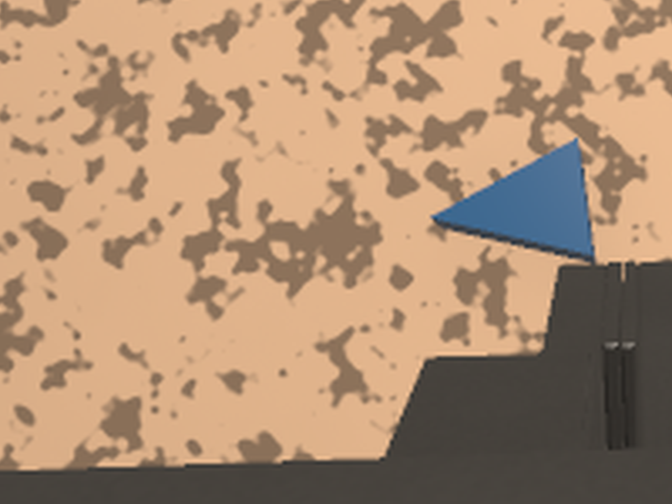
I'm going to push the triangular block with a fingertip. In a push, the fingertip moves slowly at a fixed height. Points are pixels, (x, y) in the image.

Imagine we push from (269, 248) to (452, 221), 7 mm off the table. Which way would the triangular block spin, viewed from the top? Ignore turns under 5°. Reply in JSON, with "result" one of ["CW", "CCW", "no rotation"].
{"result": "no rotation"}
